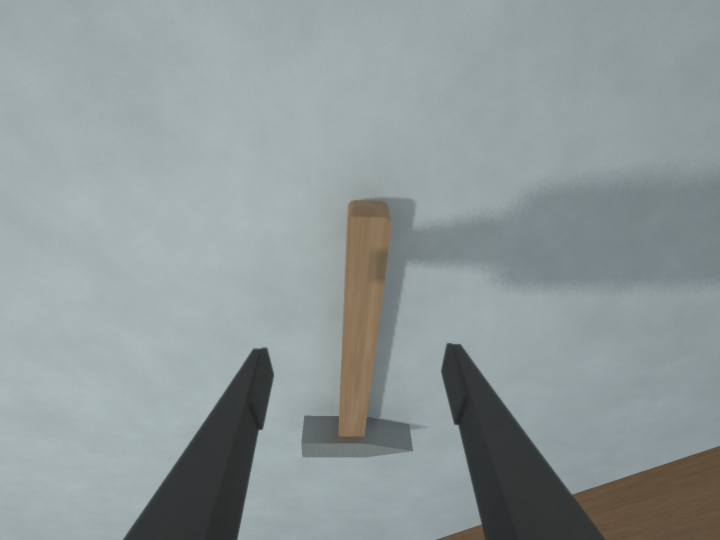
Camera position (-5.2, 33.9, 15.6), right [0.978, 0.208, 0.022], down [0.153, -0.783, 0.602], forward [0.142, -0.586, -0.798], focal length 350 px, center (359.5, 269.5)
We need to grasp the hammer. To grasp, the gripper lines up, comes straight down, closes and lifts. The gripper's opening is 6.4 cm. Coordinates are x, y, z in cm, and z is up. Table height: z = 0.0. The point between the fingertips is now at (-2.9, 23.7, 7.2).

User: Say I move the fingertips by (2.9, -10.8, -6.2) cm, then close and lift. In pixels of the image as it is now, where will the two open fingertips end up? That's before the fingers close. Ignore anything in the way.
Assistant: (320, 391) and (410, 389)

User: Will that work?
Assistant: Yes.

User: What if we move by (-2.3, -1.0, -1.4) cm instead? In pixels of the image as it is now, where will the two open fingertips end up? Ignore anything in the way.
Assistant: (219, 341) and (375, 338)

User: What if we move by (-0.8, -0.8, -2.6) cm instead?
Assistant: (262, 321) and (407, 318)
